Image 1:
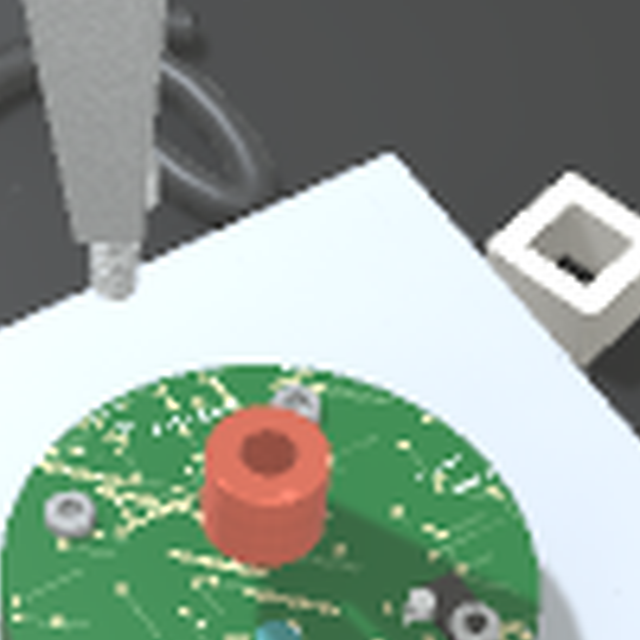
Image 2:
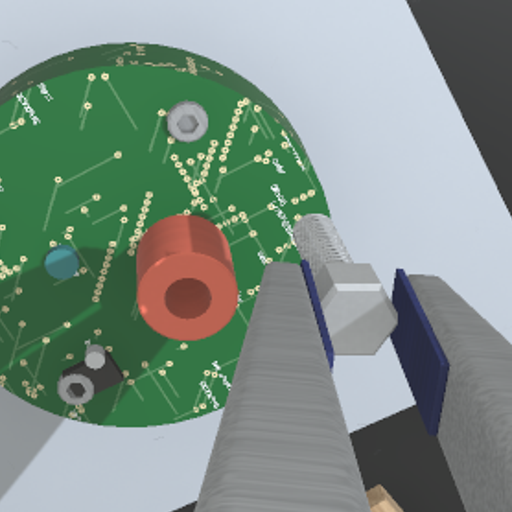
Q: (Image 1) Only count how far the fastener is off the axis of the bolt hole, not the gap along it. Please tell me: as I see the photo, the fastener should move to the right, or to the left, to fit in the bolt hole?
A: To the right
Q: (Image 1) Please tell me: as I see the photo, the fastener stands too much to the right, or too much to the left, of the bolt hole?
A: Too much to the left
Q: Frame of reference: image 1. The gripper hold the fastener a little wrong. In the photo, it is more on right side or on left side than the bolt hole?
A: Left side
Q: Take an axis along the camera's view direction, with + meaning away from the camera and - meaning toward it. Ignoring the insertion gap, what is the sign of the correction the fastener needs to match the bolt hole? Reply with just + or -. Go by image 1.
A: -
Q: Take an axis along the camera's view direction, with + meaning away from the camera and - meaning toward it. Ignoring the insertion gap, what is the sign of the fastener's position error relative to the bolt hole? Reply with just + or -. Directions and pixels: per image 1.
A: +
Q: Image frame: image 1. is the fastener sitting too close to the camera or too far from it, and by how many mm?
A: too far from the camera, 13.8 mm
